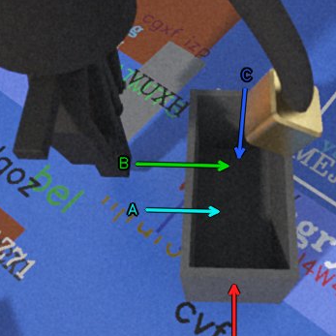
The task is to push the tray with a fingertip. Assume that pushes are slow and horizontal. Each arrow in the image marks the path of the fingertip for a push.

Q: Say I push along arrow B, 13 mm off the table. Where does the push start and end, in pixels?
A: From (136, 163) to (227, 165)

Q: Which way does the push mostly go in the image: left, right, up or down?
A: right

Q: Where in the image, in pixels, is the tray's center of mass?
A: (235, 201)

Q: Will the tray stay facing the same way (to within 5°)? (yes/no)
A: no
